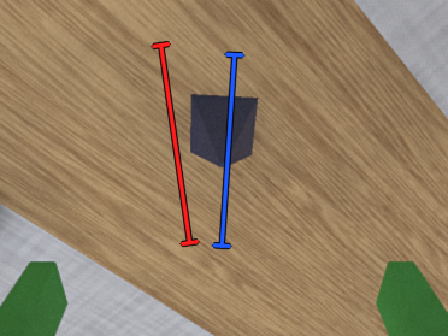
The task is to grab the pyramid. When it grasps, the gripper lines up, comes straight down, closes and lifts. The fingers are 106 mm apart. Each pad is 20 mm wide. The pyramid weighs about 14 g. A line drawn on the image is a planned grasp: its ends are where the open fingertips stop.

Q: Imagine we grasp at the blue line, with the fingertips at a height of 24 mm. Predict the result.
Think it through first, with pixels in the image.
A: Open fingertips: (221, 245) and (234, 54)
Way in: clear.
The fingers overlap it by 15 mm from their tips.
Width at the pads: 13 mm
Once gripped, the pads press on it about 20° from head-on.
Weight: about 14 g
Center of mass: (222, 135), 0 mm horizontally from the middle of where it's gripped
The pads can hold that.
Answer: It's held firmly, and lifts cleanly.
